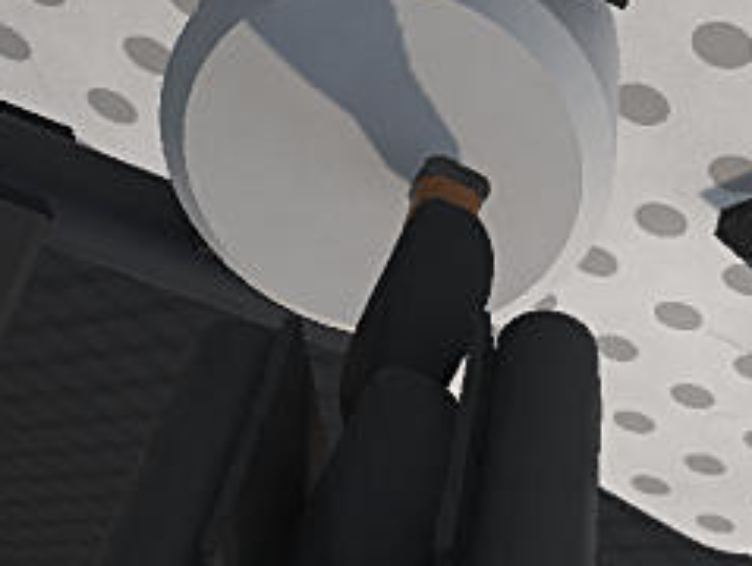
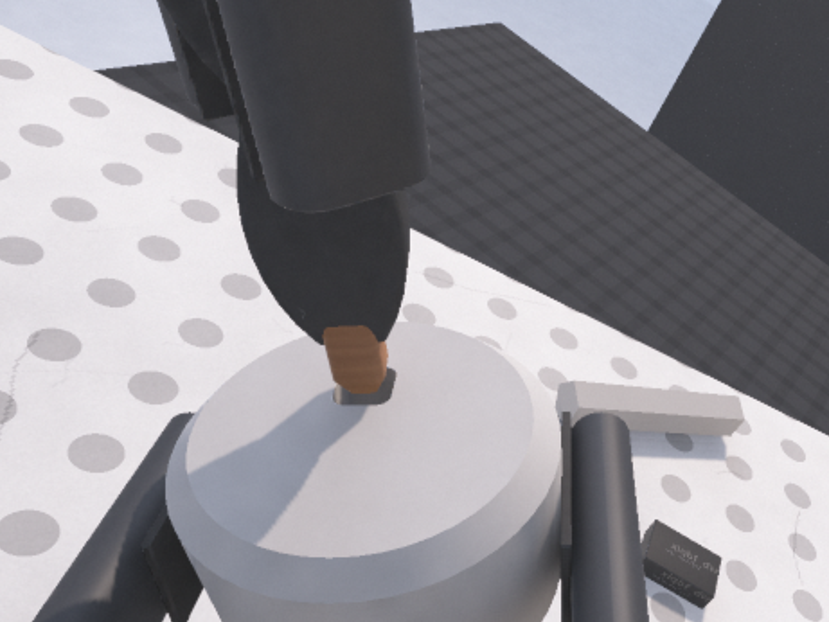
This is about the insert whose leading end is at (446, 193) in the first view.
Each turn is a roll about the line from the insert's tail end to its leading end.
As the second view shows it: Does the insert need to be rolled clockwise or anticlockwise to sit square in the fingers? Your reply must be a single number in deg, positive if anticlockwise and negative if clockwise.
30

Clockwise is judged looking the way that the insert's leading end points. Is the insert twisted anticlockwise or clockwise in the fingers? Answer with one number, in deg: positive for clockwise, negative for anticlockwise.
30

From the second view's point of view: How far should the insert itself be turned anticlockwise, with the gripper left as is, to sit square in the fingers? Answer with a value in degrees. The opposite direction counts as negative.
30

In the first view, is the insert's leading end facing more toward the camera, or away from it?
Away

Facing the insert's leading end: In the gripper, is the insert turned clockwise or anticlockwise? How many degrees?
Anticlockwise, 30°
